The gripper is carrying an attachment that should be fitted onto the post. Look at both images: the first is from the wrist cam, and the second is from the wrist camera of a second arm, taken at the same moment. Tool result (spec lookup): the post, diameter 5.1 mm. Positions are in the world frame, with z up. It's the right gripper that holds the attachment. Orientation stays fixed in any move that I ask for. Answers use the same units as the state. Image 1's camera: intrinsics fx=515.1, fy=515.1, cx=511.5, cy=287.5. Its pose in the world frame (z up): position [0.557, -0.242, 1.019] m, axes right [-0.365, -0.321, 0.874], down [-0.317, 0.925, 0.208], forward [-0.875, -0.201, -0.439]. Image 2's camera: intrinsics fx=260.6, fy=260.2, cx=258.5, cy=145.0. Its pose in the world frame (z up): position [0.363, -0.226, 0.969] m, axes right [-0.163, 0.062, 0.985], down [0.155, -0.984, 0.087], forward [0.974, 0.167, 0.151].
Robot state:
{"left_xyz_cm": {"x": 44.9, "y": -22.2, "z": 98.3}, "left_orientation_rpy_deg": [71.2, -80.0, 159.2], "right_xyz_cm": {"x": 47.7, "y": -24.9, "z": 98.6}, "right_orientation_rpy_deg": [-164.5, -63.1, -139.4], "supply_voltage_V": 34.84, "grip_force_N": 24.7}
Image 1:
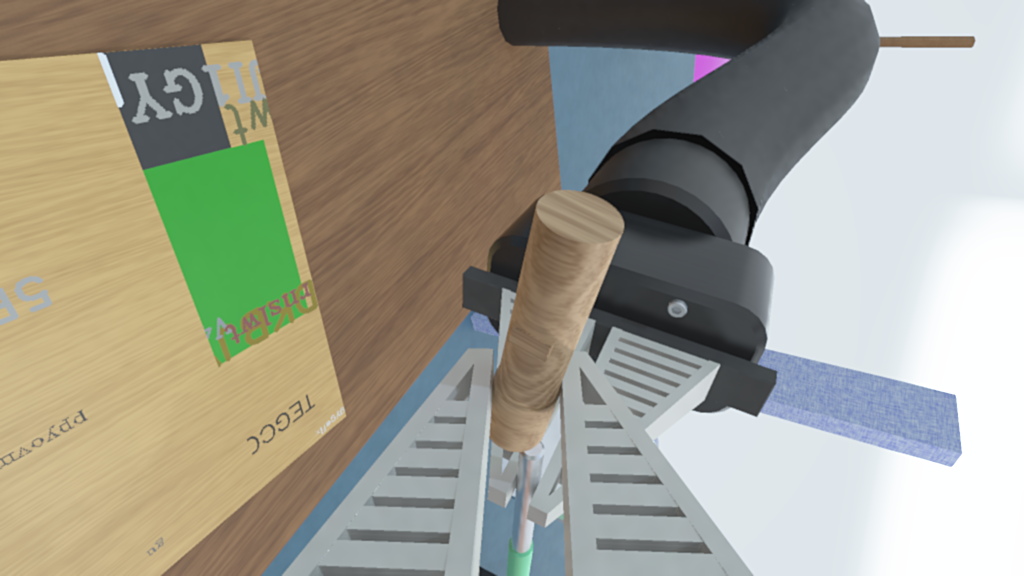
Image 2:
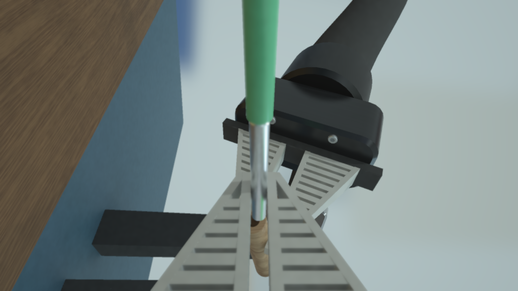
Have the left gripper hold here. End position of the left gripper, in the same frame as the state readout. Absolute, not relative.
{"x": 44.9, "y": -22.2, "z": 98.3}
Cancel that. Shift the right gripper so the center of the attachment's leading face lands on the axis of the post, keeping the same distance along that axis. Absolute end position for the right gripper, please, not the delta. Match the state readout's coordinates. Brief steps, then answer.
Now at {"x": 47.7, "y": -24.9, "z": 98.6}
Move by {"x": -0.3, "y": -0.4, "z": 0.2}
x: 47.7 - 0.3 = 47.4
y: -24.9 - 0.4 = -25.3
z: 98.6 + 0.2 = 98.8
Final answer: {"x": 47.4, "y": -25.3, "z": 98.8}
